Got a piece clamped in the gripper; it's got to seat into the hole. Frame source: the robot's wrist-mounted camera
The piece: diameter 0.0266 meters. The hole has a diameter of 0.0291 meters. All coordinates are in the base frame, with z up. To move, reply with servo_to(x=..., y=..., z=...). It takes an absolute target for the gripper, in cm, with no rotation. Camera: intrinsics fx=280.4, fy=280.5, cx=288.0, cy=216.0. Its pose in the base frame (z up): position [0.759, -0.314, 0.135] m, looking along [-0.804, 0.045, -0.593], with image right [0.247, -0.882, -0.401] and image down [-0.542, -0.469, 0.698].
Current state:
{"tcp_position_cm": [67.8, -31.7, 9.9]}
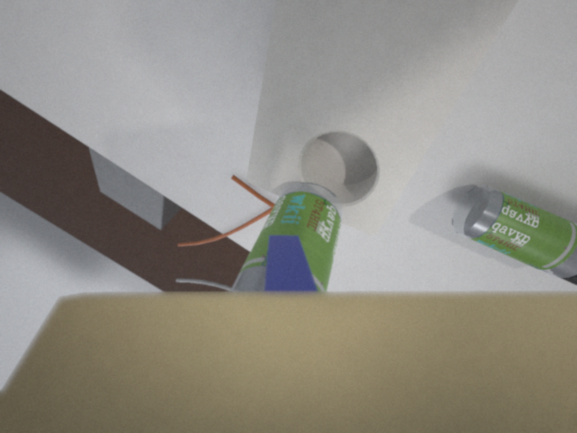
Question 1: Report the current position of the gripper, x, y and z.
[67.8, -31.7, 9.9]

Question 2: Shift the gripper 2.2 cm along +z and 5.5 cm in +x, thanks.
servo_to(x=73.3, y=-31.7, z=12.1)
